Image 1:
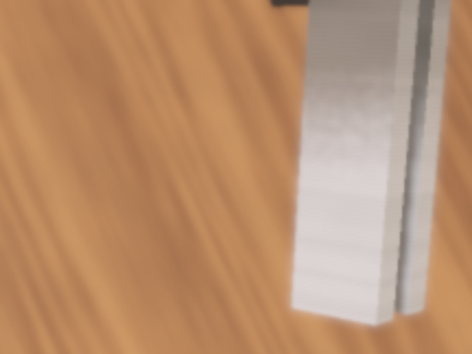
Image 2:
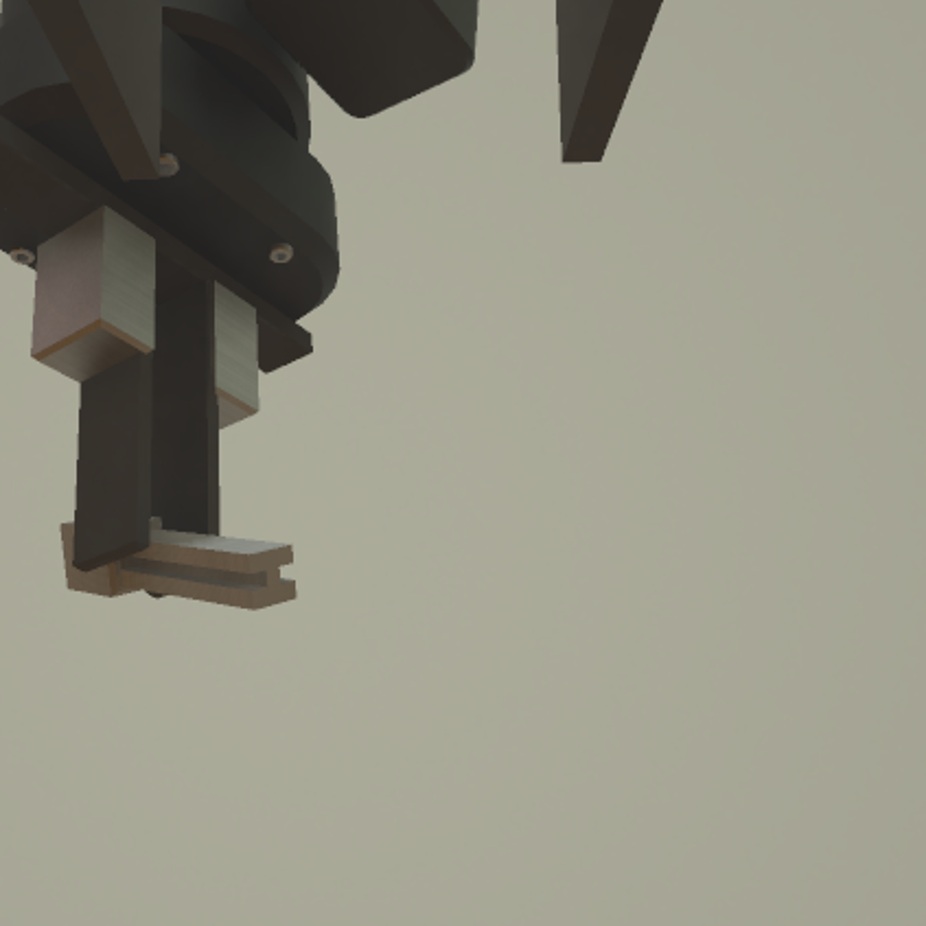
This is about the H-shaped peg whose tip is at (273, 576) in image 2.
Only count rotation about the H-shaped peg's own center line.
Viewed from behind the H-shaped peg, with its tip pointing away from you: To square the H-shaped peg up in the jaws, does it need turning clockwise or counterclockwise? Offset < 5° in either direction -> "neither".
counterclockwise

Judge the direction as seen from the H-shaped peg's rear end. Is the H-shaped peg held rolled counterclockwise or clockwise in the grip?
clockwise

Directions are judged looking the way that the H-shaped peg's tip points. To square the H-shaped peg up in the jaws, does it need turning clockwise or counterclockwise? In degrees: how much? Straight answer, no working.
27.9° counterclockwise

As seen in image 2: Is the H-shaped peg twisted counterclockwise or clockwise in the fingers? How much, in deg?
27.9° counterclockwise
